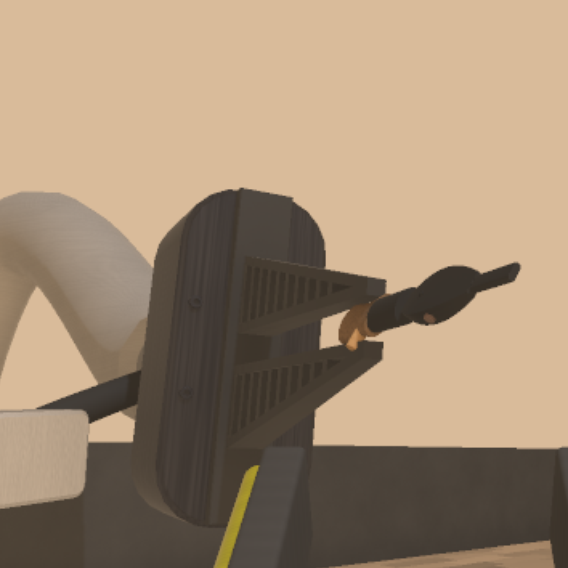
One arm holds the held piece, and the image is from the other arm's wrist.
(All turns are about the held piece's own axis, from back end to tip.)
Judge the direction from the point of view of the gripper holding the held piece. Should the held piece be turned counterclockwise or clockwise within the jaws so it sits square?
clockwise
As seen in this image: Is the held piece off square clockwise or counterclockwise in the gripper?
clockwise
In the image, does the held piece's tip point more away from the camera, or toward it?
toward
